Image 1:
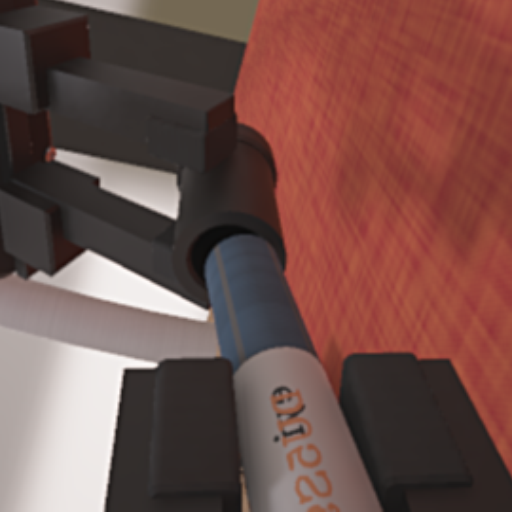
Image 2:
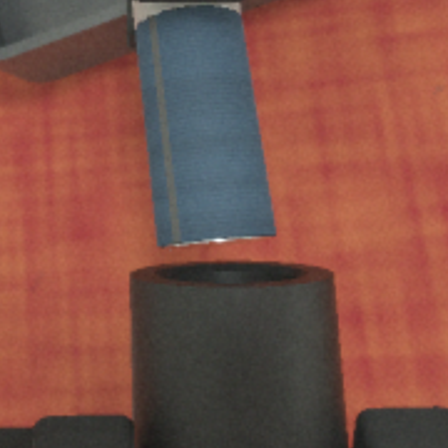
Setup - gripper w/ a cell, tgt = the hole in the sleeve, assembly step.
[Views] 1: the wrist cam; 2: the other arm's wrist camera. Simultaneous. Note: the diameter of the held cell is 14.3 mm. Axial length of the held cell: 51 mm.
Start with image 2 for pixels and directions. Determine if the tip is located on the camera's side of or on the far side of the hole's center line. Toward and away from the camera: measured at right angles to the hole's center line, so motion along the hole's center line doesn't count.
Far side
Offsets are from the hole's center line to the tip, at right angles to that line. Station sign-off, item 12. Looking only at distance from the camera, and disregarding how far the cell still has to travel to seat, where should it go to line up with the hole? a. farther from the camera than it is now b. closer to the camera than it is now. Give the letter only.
b
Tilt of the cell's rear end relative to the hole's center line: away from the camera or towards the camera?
Away
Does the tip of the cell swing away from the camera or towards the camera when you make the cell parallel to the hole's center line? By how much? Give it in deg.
7 deg away
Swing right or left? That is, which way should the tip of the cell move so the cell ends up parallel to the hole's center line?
Left
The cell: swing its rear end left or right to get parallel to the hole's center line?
Right
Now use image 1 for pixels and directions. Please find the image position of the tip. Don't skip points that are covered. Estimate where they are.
(241, 266)
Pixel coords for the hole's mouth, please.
(229, 260)
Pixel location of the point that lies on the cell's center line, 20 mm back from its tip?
(265, 346)
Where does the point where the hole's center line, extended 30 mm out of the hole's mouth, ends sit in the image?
(233, 400)
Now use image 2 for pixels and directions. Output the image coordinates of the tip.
(216, 243)
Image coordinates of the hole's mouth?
(229, 272)
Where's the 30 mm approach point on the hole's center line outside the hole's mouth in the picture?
(216, 18)
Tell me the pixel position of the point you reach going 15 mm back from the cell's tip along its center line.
(200, 120)
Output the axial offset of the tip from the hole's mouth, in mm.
2.9
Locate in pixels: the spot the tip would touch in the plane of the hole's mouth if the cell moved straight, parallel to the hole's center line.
(218, 269)
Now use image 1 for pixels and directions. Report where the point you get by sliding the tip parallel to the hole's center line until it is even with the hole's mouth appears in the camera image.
(241, 256)
